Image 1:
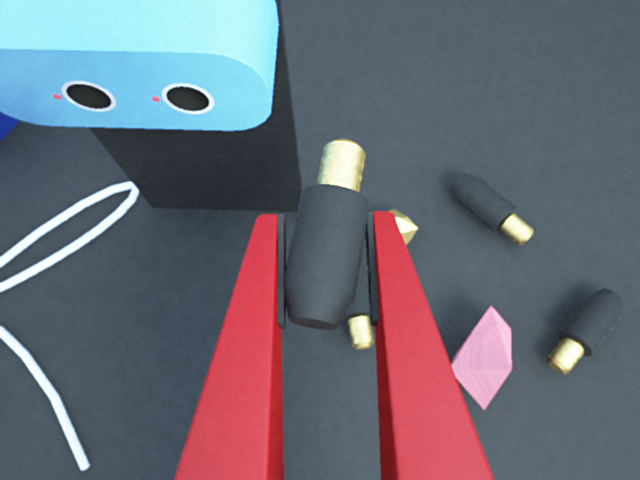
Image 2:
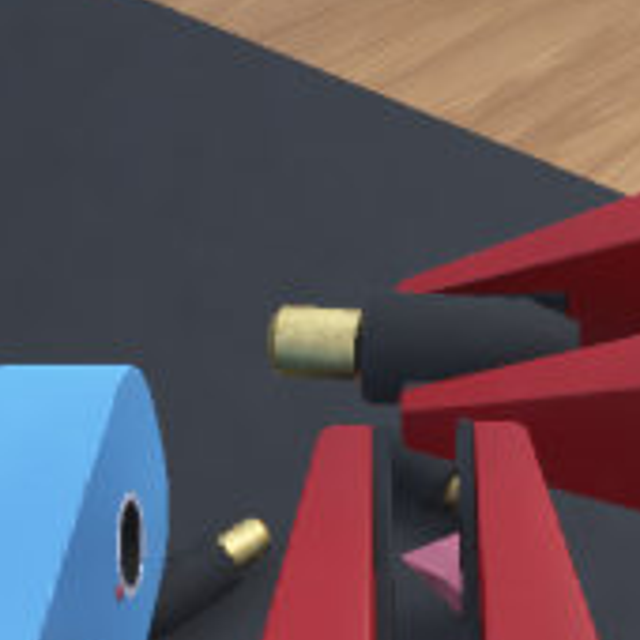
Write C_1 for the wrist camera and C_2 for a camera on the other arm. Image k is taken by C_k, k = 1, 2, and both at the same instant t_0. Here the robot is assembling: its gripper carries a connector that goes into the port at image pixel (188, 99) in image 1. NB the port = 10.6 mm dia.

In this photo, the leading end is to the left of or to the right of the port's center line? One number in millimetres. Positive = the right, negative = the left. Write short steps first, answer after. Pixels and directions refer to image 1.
Leading end at [345, 147], port at [188, 99]
Gap along the axis ≈ 13.1 mm
Pushed straight in, it lands at [346, 99]
Its miss has a component of 158.1 px to the right
Scale that way ≈ 4.09 px/mm
Offset = 158.1 / 4.09 = 38.7 mm
So: 38.7
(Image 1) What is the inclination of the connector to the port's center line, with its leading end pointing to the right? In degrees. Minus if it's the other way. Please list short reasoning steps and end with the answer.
Leading end at [345, 147]
30 mm back along its center line: [323, 266]
If it were straight, that would be at [342, 268]
The difference has a component of 18.4 px to the left
At about 4.58 px/mm, that's 18.4 / 4.58 = 4.0 mm
Its back end leans asin(4.0 / 30) = 8° that way, so its leading end points to the right
So: 8
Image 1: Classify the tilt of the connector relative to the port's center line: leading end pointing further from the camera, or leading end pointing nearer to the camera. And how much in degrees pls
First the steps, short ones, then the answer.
Leading end at [345, 147]
30 mm back along its center line: [323, 266]
If it were straight, that would be at [342, 268]
The difference has a component of 1.0 px further from the camera
At about 1.55 px/mm, that's 1.0 / 1.55 = 0.6 mm
Its back end leans asin(0.6 / 30) = 1° that way, so its leading end points nearer to the camera
So: Nearer, 1 deg
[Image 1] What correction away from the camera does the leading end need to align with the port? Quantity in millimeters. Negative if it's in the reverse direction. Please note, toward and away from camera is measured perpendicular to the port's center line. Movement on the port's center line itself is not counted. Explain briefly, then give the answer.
Image 1: leading end at [345, 147], port at [188, 99]
Image 2: leading end at [273, 340], port at [130, 543]
Let g be the gap along the axis, d the offset away from image 1's camera, and s the offset to the right in image 1
s ≈ 38.6 mm
In image 1 it looks 3.2 mm out along the axis: 0.83 g + 0.54 d - 0.09 s = 3.2
In image 2 it looks -28.6 mm across the axis (down is positive): 0.82 d - 0.58 s = -28.6
Solving: g = 13.0 mm, d = -7.6 mm
So: 7.6
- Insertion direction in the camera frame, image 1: [0.04, -0.94, 0.35]
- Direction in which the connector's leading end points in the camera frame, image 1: [0.17, -0.92, 0.34]
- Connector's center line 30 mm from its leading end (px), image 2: [485, 354]
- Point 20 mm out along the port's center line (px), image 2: [296, 543]
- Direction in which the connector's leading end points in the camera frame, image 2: [-0.99, -0.08, 0.15]
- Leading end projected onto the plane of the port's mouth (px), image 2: [181, 341]
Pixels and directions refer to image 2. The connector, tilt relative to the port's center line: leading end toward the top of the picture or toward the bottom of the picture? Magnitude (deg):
Up, 5 deg
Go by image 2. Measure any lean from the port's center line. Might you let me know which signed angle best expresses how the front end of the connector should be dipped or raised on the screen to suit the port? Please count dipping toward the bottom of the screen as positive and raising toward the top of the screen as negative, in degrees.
+5°
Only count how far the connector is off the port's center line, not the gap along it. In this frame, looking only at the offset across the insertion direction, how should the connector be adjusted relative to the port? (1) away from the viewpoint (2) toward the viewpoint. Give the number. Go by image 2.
2
